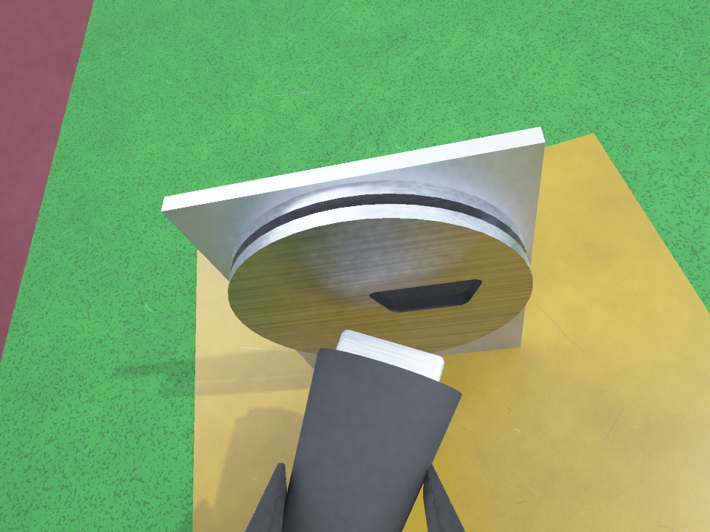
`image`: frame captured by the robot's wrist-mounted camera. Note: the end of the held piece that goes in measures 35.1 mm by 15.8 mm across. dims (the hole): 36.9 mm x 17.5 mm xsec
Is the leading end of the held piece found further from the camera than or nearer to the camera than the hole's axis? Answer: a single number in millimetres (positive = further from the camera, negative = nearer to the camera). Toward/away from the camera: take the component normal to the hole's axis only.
+8
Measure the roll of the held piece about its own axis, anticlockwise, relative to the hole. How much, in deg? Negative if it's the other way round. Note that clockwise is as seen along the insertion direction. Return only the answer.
-5
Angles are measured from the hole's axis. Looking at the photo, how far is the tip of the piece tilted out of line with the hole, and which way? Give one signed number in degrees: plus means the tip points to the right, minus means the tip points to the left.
21°
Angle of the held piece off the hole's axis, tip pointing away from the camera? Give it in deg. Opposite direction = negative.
-5
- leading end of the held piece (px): (394, 349)
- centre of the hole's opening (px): (426, 297)
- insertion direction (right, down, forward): [-0.02, -0.86, 0.52]
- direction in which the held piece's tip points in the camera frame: [0.33, -0.87, 0.37]
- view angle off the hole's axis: 63 degrees
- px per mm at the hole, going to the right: 3.0
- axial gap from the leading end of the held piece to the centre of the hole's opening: 14 mm
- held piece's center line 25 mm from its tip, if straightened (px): (399, 424)
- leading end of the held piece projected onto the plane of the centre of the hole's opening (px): (392, 310)
